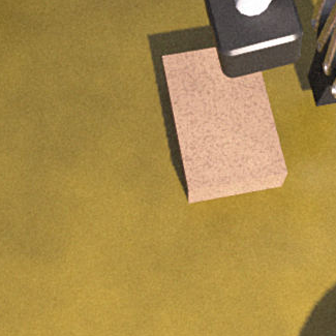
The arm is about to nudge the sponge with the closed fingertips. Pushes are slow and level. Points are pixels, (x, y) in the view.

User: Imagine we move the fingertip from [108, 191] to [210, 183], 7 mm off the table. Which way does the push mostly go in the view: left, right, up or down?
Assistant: right

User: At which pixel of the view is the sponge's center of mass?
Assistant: [221, 120]

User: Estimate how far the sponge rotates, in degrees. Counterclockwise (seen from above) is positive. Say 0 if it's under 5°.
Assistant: 21
